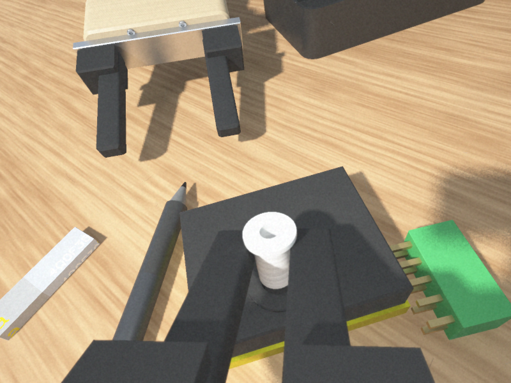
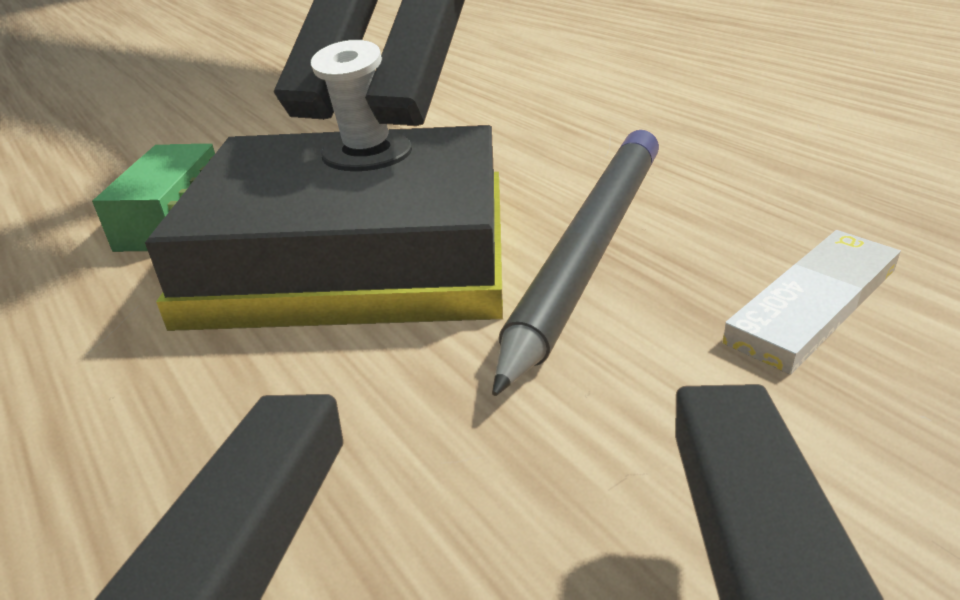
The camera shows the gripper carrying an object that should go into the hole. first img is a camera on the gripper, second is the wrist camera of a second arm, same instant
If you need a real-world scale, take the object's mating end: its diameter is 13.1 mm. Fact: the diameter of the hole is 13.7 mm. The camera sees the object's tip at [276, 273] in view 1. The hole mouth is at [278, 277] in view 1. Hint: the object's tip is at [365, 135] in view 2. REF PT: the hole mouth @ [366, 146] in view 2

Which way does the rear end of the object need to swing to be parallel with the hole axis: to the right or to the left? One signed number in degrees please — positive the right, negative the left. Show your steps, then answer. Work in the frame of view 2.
Tip at [365, 135]
20 mm back along its center line: [348, 68]
If it were straight, that would be at [354, 62]
The difference has a component of 6.5 px to the left
At about 3.88 px/mm, that's 6.5 / 3.88 = 1.7 mm
Its rear end leans asin(1.7 / 20) = 5° that way, so its tip points to the right
Answer: 5

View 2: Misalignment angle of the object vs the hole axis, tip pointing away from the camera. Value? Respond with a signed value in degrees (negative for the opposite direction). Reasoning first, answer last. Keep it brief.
If it were straight, the object would be seen about 69° from end-on
It's seen about 59° from end-on
Its rear end leans 69 - 59 = 10° nearer to the camera, so its tip points further from the camera
Answer: 10

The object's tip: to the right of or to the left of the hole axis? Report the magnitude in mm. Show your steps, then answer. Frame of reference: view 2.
Tip at [365, 135], hole at [366, 146]
Gap along the axis ≈ 3.4 mm
Pushed straight in, it lands at [366, 146]
Its miss has a component of 0.8 px to the right
Scale that way ≈ 3.59 px/mm
Offset = 0.8 / 3.59 = 0.2 mm
Answer: 0.2 mm right

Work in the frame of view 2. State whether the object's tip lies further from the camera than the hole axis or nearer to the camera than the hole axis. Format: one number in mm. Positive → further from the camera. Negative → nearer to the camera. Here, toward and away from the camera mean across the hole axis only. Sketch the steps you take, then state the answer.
View 2: tip at [365, 135], hole at [366, 146]
View 1: tip at [276, 273], hole at [278, 277]
Let g be the gap along the axis, d the offset away from view 2's camera, and s the offset to the right in view 2
s ≈ 0.2 mm
In view 2 it looks 3.1 mm out along the axis: 0.93 g + 0.37 d = 3.1
In view 1 it looks 1.4 mm out along the axis: 0.4 g - 0.88 d - 0.24 s = 1.4
Solving: g = 3.4 mm, d = -0.1 mm
Answer: -0.1
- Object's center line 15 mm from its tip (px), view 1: [272, 247]
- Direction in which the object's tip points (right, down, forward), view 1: [0.13, 0.76, 0.64]
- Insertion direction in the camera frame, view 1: [0.13, 0.62, 0.78]
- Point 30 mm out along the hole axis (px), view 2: [349, 36]
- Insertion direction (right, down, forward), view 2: [0.05, 0.82, 0.57]
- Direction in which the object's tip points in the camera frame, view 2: [0.10, 0.70, 0.71]
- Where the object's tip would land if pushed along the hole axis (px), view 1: [277, 277]
